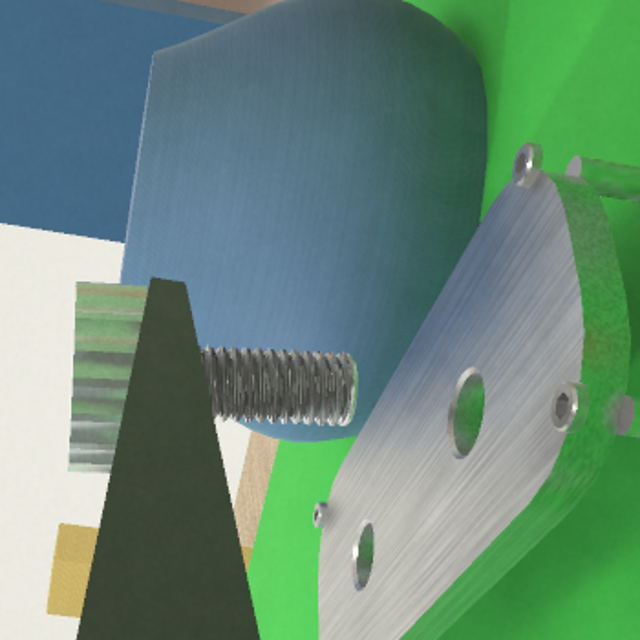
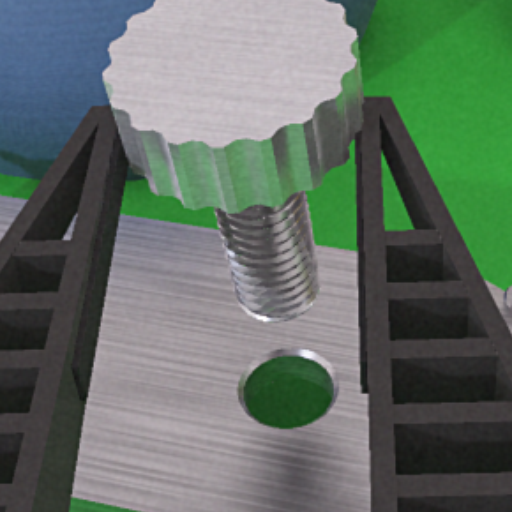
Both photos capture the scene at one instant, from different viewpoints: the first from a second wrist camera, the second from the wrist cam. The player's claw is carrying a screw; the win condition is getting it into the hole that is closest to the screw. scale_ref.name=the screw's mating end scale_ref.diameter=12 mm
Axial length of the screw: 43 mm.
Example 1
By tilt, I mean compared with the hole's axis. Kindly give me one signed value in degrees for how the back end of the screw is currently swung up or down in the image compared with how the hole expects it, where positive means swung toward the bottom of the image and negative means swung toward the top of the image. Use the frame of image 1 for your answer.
+6°

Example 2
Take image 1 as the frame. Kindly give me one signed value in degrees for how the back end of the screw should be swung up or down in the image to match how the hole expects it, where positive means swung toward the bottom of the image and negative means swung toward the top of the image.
-6°

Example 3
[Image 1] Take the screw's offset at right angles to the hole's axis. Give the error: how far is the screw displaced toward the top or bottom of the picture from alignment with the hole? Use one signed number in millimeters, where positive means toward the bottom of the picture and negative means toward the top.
-1 mm

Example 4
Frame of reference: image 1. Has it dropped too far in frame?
No

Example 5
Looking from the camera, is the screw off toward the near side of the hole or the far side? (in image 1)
Far side

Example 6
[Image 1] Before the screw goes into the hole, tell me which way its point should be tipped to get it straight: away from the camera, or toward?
Toward

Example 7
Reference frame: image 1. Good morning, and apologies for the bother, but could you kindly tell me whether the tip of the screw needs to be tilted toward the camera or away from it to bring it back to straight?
Toward

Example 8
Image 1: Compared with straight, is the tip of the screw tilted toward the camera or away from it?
The tip is tilted 2° away from the camera.
